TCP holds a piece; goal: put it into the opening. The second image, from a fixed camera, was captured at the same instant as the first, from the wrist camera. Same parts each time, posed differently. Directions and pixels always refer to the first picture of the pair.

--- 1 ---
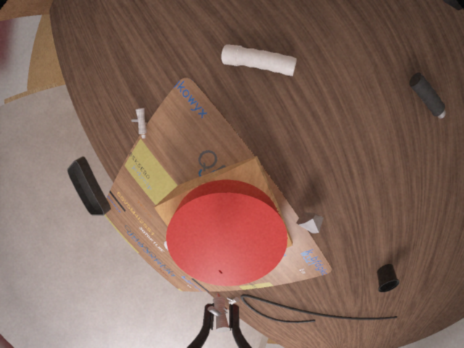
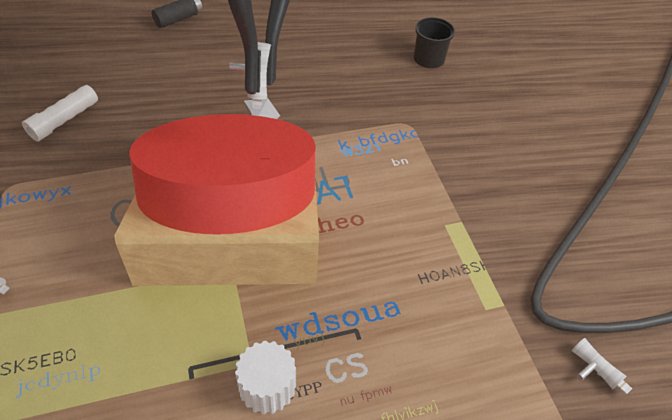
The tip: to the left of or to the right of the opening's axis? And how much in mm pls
left, 1 mm

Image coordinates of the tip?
(218, 294)

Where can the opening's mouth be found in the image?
(220, 271)

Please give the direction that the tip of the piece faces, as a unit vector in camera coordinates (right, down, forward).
[-0.15, -0.35, 0.92]

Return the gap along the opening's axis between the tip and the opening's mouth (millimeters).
26 mm

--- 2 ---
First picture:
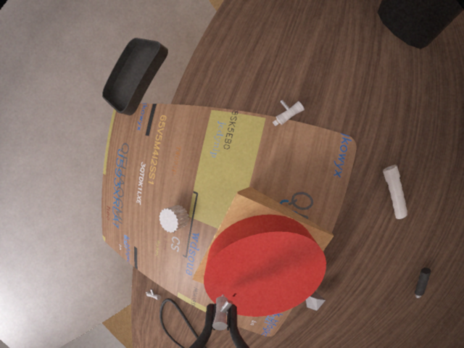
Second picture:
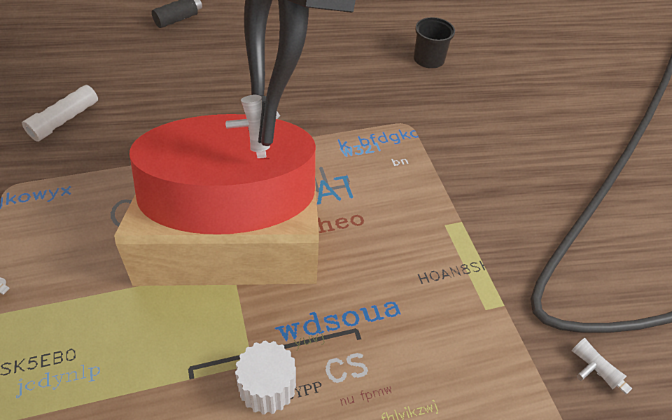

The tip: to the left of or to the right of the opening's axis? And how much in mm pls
left, 9 mm

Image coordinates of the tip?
(222, 295)

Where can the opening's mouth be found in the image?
(234, 295)

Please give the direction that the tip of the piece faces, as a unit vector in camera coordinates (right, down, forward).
[0.01, -0.10, 0.99]

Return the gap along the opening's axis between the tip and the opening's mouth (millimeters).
5 mm
